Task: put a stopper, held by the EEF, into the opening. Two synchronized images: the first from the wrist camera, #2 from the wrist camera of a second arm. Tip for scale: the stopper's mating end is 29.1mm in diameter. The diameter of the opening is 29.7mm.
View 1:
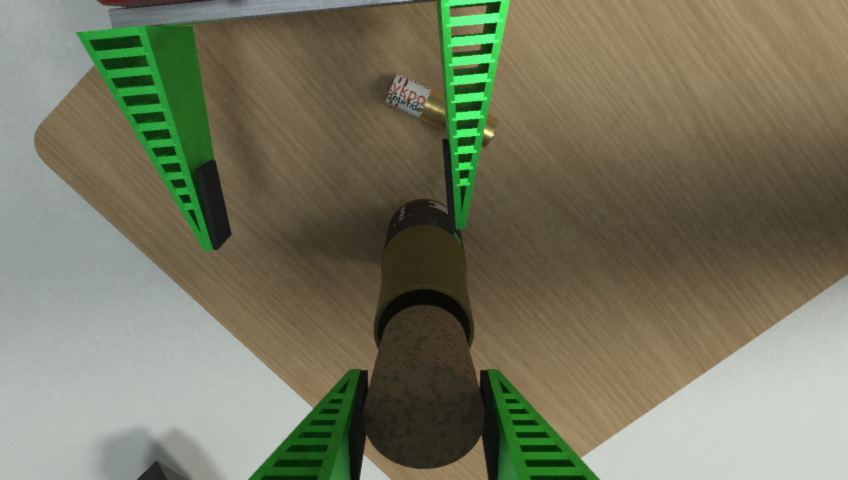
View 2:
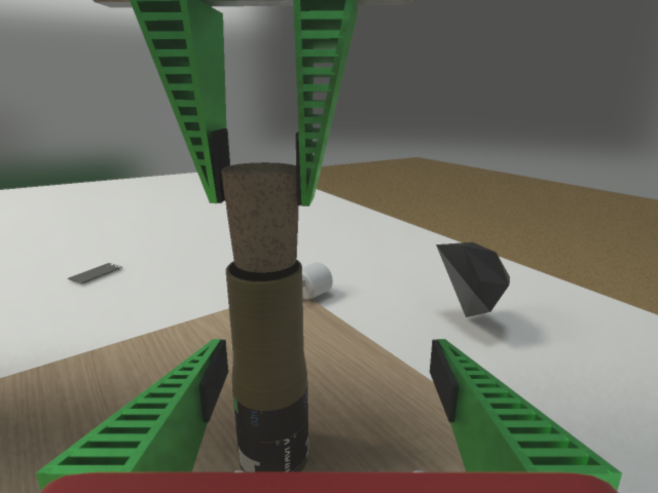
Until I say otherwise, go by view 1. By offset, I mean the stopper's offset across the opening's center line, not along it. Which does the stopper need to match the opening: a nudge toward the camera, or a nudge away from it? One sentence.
It needs a nudge toward the camera.

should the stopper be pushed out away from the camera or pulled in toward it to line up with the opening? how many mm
pulled in toward the camera, 3 mm

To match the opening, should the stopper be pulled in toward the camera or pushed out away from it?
Pulled in
